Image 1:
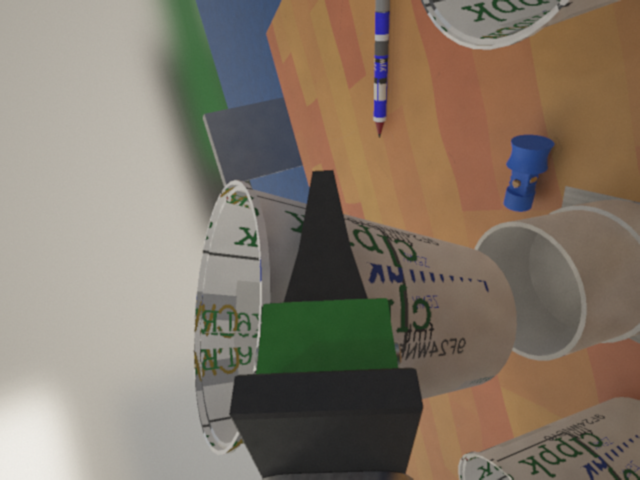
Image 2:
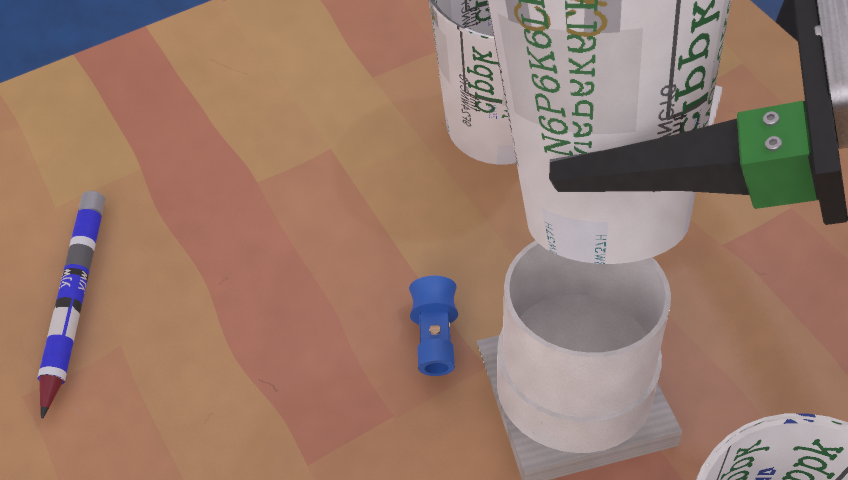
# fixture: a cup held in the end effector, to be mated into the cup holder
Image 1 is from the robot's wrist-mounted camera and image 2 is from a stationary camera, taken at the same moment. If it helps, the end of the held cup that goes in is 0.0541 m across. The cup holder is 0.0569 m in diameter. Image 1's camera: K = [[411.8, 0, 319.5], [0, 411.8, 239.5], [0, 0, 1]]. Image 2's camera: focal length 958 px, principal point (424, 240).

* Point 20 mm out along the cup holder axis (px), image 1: (483, 300)
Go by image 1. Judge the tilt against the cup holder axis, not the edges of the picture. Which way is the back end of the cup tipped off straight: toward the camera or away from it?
The back end is tipped toward the camera.
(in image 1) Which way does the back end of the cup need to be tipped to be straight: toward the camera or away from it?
The back end needs to be tipped away from the camera.
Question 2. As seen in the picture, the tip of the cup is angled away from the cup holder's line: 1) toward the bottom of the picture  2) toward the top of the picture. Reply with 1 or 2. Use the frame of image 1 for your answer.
1
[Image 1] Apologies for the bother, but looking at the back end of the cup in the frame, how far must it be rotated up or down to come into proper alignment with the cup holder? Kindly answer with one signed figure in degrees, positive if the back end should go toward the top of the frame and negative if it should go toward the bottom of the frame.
-11.9°
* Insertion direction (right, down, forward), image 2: [0.04, 0.67, 0.74]
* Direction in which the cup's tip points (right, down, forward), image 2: [0.10, 0.84, 0.54]
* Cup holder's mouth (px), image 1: (519, 290)
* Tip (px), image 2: (607, 219)
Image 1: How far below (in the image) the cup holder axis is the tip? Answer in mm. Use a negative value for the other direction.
3
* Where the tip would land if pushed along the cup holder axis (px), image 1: (526, 295)
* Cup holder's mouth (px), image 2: (586, 289)
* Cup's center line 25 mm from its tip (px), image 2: (607, 153)
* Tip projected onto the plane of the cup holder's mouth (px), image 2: (597, 288)
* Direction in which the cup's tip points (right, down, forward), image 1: [0.89, 0.10, 0.44]
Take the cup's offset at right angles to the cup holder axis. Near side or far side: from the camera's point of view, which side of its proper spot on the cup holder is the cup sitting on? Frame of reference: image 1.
Near side
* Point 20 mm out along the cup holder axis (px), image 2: (591, 253)
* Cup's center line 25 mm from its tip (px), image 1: (407, 313)
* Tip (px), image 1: (457, 314)
